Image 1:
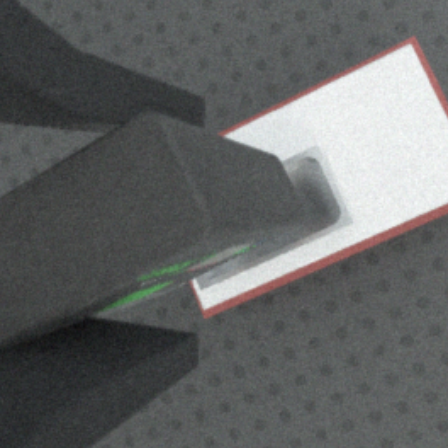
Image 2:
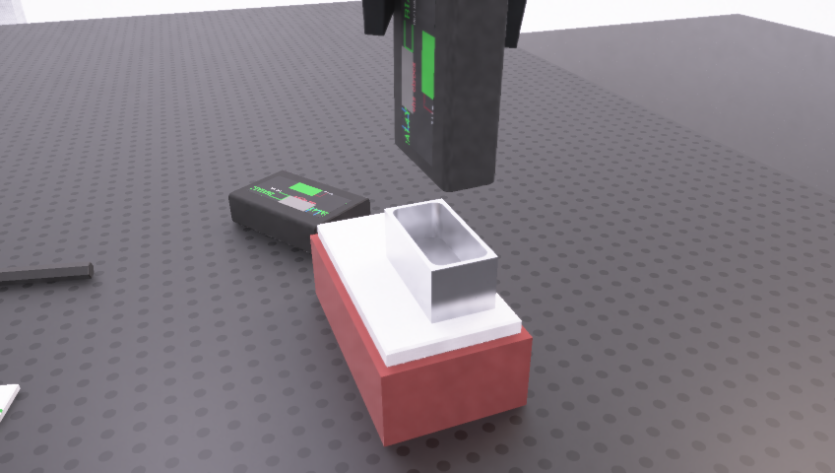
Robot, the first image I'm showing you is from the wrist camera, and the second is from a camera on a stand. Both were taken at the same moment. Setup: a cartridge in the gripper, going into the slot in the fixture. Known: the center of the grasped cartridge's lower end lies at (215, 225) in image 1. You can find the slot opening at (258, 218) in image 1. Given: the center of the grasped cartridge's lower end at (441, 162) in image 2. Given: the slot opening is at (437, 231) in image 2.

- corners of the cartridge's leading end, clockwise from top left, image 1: (130, 231), (274, 152), (307, 218), (159, 294)
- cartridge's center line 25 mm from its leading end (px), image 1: (172, 229)
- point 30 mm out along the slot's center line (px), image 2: (437, 149)
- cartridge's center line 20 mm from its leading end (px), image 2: (443, 101)
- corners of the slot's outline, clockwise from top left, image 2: (389, 210), (439, 201), (491, 255), (434, 267)
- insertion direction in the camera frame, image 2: [0.01, 0.87, 0.48]
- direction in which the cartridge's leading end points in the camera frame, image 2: [-0.01, 0.85, 0.52]
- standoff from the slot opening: 27.4 mm
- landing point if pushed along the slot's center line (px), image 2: (441, 236)
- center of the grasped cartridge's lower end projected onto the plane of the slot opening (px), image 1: (243, 223)
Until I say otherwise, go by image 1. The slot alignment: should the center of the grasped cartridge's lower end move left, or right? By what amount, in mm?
4.0 mm right
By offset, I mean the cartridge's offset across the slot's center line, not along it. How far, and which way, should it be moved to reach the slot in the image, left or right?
4.0 mm right
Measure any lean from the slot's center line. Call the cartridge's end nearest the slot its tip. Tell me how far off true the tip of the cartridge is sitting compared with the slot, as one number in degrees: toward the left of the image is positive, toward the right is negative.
-2°
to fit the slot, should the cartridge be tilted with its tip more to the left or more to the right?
left
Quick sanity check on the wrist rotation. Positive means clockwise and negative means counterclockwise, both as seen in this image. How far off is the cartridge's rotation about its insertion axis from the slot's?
-3°
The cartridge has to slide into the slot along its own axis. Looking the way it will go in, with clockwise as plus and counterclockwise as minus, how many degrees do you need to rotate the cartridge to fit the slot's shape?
+3°
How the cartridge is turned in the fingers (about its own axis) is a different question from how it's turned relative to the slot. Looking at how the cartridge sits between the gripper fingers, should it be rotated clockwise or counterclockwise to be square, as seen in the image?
Clockwise
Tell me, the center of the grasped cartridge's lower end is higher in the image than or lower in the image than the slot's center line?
lower
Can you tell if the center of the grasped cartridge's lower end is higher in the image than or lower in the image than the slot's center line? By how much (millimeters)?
1.4 mm lower
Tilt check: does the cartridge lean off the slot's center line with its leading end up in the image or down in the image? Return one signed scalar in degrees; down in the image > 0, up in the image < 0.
-1
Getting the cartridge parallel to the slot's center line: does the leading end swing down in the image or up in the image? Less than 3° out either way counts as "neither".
neither
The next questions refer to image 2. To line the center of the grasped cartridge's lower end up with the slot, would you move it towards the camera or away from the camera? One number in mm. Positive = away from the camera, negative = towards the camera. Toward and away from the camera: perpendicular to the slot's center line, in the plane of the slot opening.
4.1
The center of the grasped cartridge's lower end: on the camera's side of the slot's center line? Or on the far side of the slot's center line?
camera's side
